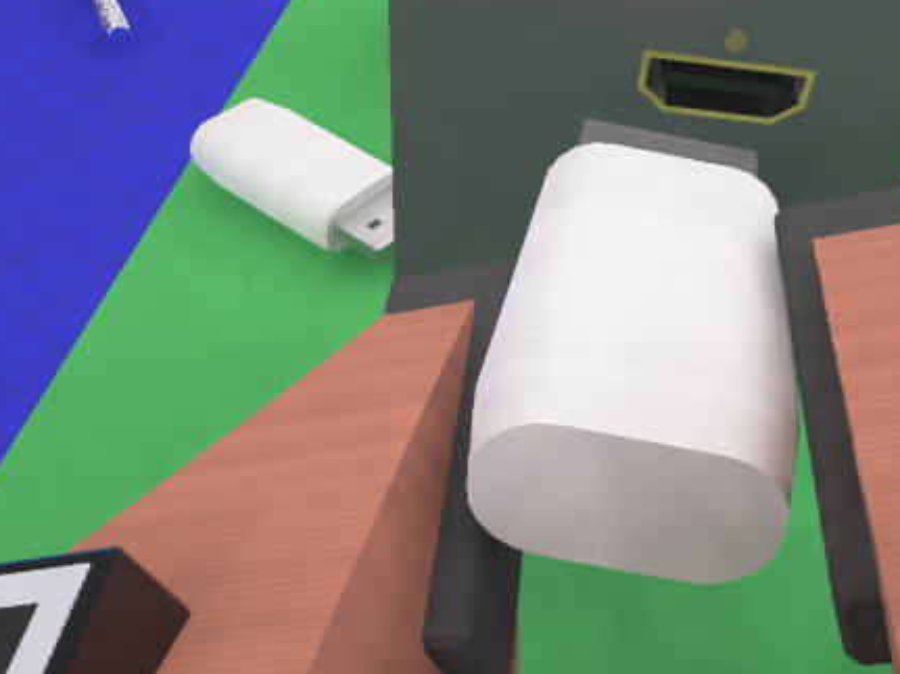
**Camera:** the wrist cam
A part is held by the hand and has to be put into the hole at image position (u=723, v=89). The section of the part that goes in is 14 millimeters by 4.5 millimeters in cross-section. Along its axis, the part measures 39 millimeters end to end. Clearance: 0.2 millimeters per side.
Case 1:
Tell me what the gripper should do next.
Swing the part's rear end 3.2° right and 11.6° away from the camera, pivoting on its tip. Shift the part 5.4 mm right and 2.0 mm away from the camera. Then push it straight in.
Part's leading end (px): (665, 158)
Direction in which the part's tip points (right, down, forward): [0.08, -0.52, 0.85]
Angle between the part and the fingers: 12.1°
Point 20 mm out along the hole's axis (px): (740, 234)
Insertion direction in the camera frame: [0.00, -0.68, 0.74]
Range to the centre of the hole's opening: 9.3 cm
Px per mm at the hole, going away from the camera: 9.2
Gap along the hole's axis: 12.2 mm
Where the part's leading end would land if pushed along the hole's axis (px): (662, 76)
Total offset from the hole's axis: 5.8 mm
